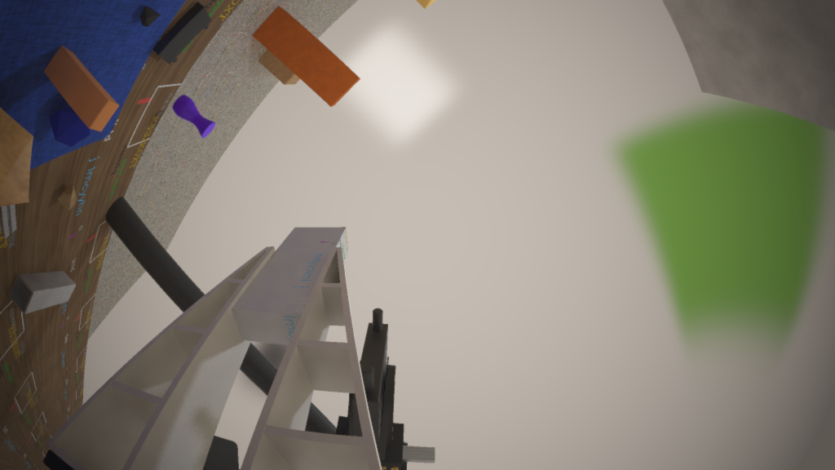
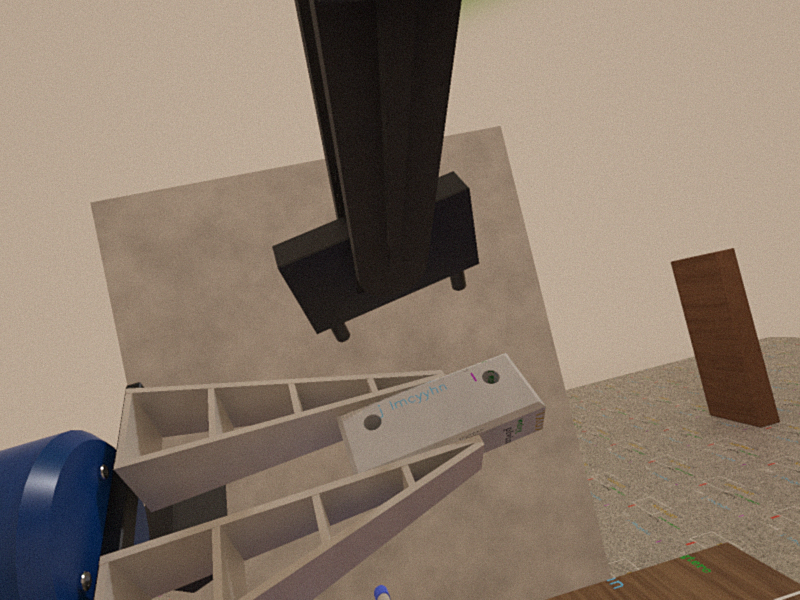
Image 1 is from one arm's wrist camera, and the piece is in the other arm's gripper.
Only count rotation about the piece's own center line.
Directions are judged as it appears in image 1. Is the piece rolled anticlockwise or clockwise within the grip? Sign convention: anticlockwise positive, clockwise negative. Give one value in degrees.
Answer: 0

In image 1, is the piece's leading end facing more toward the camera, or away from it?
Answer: toward

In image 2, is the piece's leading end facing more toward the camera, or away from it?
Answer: away
